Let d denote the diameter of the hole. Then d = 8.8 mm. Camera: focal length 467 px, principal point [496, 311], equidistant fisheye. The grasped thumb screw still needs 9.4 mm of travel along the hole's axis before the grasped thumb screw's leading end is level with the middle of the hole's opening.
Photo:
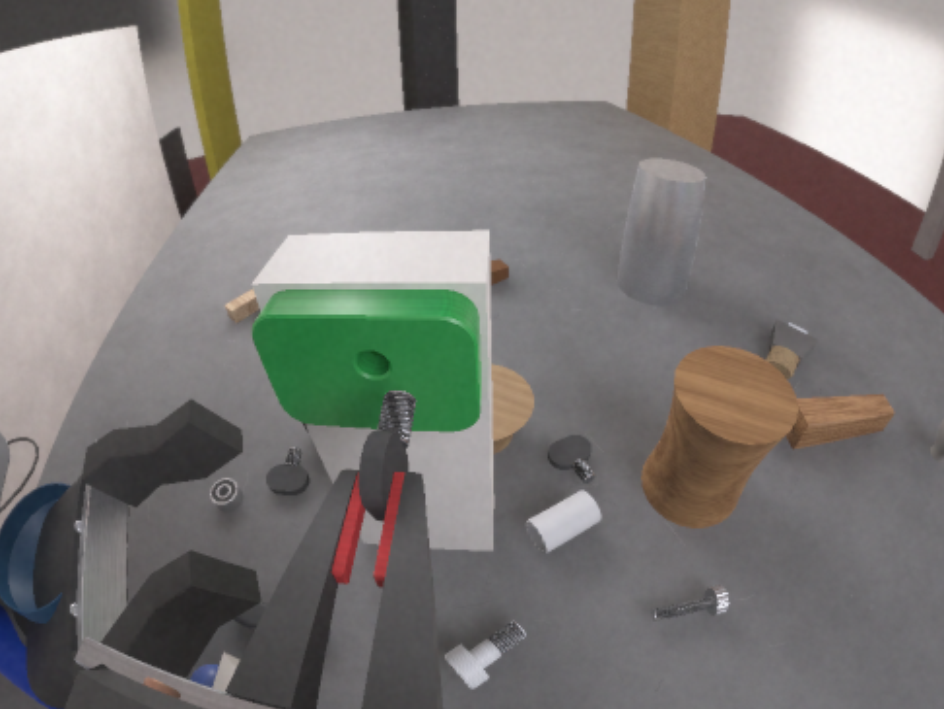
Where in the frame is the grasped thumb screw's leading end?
[400, 397]
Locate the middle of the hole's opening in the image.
[372, 365]
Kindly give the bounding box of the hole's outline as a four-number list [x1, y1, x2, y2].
[355, 352, 389, 377]
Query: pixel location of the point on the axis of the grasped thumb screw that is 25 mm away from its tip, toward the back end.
[382, 498]
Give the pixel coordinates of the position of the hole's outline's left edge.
[355, 360]
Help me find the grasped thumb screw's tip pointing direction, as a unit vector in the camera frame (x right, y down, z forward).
[0.06, -0.77, 0.64]
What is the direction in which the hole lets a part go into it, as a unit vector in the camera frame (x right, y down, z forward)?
[0.02, -0.60, 0.80]
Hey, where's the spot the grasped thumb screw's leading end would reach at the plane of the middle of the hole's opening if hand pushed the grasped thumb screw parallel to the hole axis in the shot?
[406, 369]
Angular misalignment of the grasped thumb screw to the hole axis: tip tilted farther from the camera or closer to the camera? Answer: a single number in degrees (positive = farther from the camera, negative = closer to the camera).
-14
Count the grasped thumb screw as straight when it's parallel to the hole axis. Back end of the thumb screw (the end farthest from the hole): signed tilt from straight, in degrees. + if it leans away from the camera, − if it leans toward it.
14°
